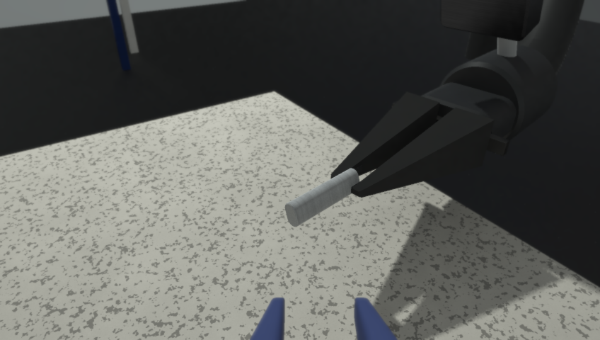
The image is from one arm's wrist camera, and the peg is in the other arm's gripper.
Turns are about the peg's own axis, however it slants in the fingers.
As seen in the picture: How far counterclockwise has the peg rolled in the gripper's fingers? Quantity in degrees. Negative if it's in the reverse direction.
18

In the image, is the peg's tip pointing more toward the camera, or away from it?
Toward
